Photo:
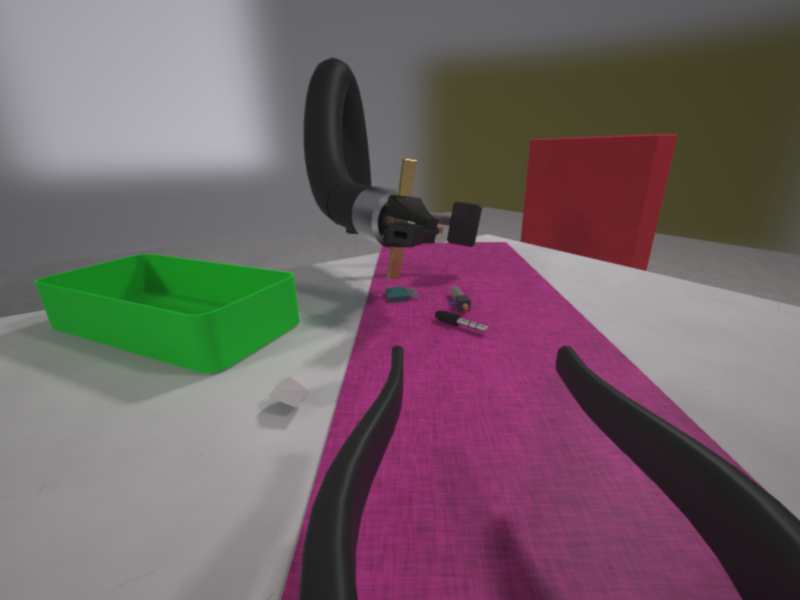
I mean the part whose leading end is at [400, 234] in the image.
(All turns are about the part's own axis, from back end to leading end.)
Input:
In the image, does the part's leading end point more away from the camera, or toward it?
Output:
toward
